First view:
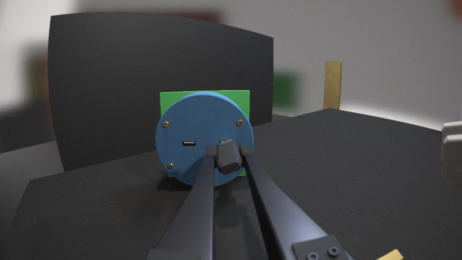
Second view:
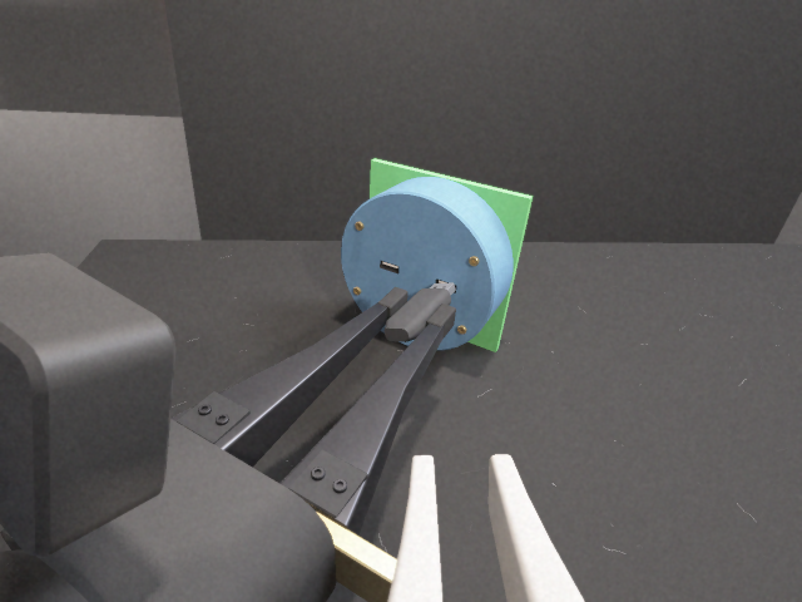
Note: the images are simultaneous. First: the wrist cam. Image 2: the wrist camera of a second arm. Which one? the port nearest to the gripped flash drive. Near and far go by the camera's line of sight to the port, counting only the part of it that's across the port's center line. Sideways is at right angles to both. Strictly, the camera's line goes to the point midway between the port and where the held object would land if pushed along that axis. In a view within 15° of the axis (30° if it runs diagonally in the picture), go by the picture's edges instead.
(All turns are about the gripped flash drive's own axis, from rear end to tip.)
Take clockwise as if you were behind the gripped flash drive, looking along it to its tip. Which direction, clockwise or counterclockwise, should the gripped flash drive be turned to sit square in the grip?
clockwise
